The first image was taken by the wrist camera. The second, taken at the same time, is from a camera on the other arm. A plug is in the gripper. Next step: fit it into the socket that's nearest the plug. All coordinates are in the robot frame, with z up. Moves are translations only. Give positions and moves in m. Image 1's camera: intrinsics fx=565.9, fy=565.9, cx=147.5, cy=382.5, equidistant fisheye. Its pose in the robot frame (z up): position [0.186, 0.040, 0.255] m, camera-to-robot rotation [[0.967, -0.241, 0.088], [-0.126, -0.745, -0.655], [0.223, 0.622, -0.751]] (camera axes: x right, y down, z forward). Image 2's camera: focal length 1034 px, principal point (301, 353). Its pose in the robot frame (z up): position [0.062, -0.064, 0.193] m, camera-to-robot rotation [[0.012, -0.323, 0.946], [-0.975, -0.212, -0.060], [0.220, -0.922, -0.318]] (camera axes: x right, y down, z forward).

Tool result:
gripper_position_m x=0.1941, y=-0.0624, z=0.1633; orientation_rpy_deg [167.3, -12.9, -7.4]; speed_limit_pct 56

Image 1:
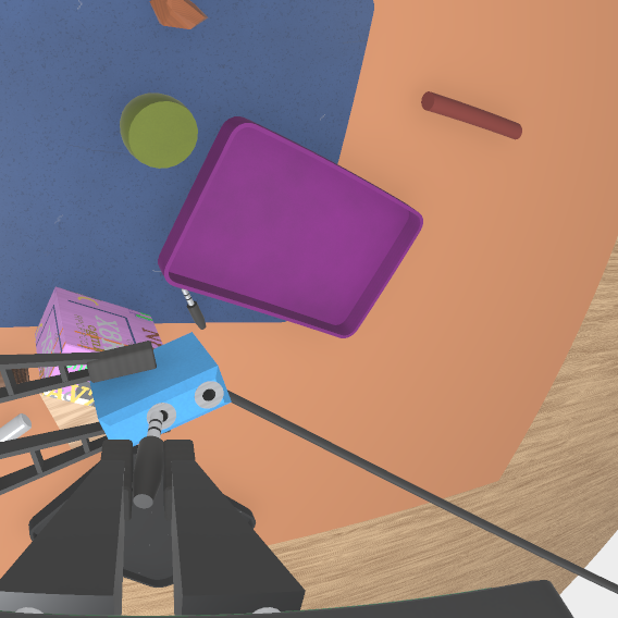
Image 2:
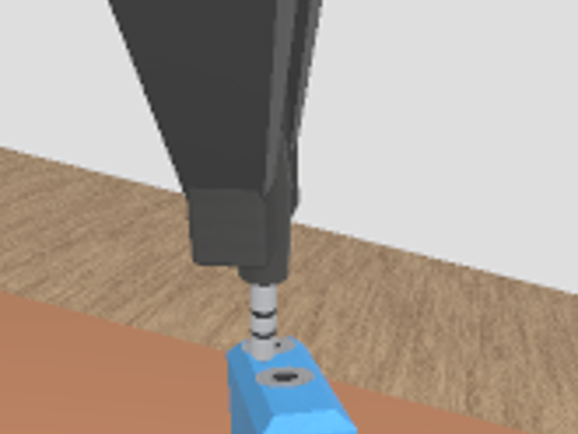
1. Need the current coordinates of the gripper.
x=0.1941, y=-0.0624, z=0.1633
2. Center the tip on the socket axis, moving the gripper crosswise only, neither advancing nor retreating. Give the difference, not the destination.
x=0.0016, y=-0.0028, z=0.0007
